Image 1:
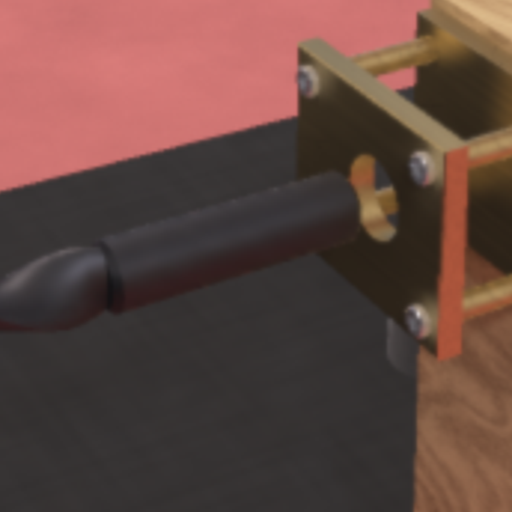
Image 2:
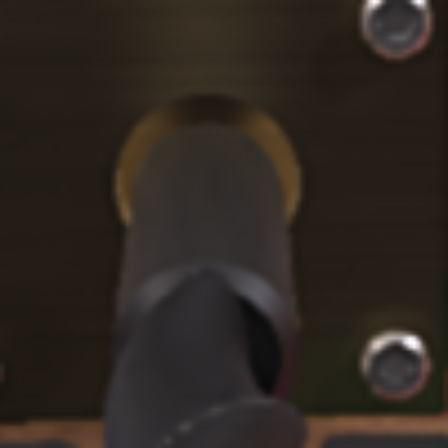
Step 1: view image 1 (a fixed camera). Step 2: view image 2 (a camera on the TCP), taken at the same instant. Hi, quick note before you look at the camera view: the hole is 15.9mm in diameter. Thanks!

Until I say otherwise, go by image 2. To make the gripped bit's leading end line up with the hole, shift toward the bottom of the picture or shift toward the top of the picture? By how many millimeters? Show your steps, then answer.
Leading end at (207, 195), hole at (207, 184)
Gap along the axis ≈ 5.6 mm
Pushed straight in, it lands at (207, 180)
Its miss has a component of 3.9 px toward the top of the picture
Scale that way ≈ 11.26 px/mm
Offset = 3.9 / 11.26 = 0.3 mm
Answer: down, 0.3 mm

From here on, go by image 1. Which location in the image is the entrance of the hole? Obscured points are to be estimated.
(373, 198)

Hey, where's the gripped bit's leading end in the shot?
(347, 204)

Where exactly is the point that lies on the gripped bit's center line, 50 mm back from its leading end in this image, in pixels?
(88, 282)

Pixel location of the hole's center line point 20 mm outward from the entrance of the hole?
(276, 227)

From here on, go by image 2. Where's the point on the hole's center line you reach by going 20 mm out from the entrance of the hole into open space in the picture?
(208, 240)

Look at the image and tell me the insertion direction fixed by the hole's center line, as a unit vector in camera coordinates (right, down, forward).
[-0.03, -0.35, 0.93]

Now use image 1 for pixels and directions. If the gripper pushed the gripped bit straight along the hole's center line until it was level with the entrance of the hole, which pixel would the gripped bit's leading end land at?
(373, 196)
